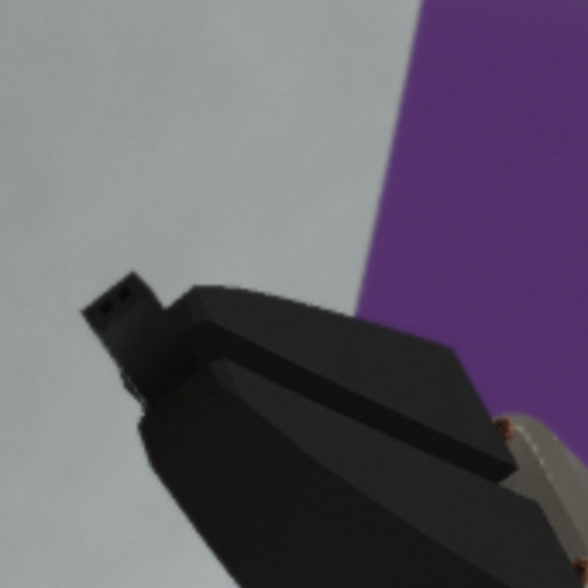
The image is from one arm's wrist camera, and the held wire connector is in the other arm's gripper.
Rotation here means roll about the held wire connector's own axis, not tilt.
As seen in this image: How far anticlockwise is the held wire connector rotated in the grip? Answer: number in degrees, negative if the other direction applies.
16
